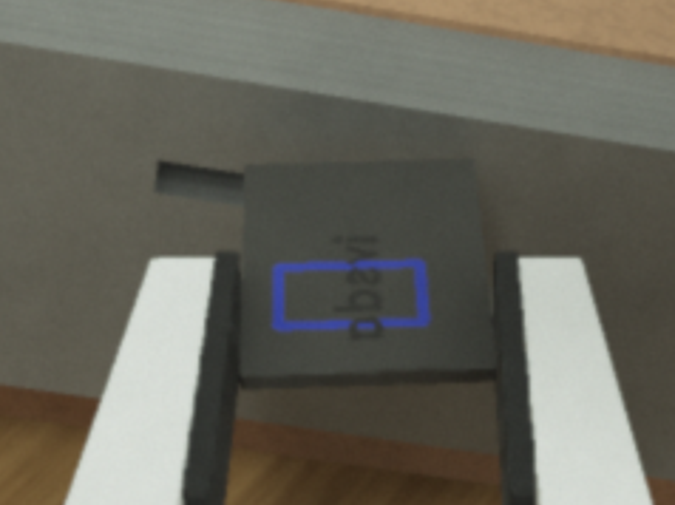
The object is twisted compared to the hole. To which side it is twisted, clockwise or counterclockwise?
Counterclockwise
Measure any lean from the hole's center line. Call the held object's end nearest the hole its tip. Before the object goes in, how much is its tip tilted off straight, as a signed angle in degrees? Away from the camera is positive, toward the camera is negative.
-3°
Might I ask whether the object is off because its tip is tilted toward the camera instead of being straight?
Yes
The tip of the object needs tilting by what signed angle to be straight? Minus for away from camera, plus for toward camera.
-3°
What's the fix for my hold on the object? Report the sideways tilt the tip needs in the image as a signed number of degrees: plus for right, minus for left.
3°
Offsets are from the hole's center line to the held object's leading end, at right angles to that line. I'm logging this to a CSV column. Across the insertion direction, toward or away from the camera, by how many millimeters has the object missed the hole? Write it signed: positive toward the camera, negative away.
6.5
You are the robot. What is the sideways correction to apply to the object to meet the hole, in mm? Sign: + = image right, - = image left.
-8.5 mm
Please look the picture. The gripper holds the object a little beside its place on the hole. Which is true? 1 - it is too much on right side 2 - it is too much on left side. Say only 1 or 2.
1
